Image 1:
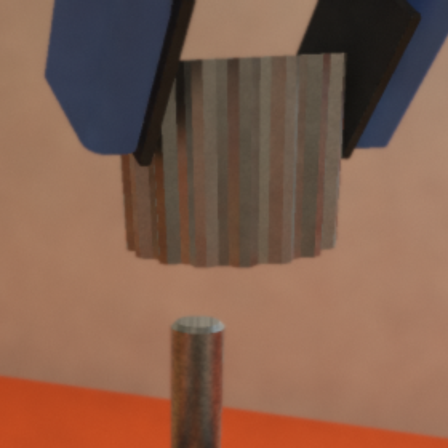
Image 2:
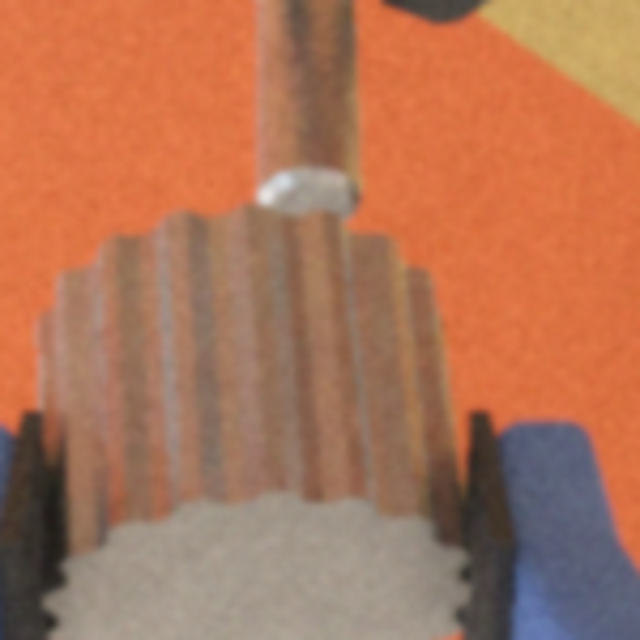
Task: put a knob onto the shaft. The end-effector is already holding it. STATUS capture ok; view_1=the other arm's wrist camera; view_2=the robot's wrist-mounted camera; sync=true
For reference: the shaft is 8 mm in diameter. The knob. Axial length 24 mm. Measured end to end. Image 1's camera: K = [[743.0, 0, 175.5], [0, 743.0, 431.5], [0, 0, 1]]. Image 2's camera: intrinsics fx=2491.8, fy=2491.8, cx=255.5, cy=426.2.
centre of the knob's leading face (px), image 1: (230, 242)
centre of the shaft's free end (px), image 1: (197, 321)
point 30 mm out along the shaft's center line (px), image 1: (201, 99)
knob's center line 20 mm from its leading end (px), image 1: (229, 91)
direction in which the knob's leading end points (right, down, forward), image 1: [0.04, 0.89, 0.45]
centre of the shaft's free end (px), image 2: (310, 208)
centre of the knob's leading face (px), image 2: (239, 328)
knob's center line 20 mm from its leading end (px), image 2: (256, 558)
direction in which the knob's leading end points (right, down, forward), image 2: [-0.06, -0.83, 0.55]
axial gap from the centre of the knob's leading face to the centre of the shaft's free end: 11.1 mm
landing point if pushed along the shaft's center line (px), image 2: (240, 210)
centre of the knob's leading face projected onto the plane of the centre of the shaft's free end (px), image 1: (228, 316)
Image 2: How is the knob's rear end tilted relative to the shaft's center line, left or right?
right
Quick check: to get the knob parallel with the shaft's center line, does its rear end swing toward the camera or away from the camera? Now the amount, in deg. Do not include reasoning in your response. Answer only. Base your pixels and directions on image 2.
away, 1.4 deg
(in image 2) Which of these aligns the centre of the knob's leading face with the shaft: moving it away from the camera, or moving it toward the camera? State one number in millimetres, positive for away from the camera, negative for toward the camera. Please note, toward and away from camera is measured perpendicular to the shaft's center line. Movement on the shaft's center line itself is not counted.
-0.2
